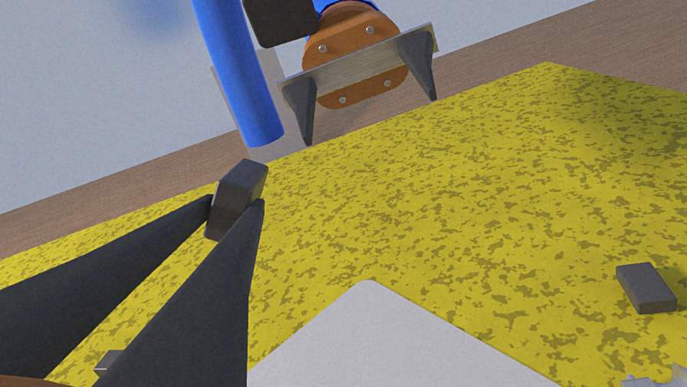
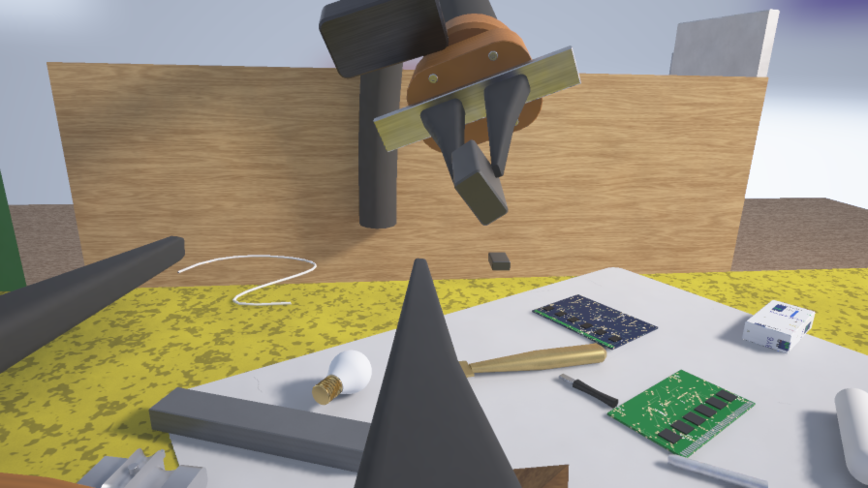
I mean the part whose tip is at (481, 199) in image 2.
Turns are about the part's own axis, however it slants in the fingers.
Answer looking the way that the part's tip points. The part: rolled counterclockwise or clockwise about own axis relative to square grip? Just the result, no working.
Clockwise
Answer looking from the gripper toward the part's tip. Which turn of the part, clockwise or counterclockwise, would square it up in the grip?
Counterclockwise
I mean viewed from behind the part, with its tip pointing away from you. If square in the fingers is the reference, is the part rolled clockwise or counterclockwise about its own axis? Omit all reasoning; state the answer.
Clockwise
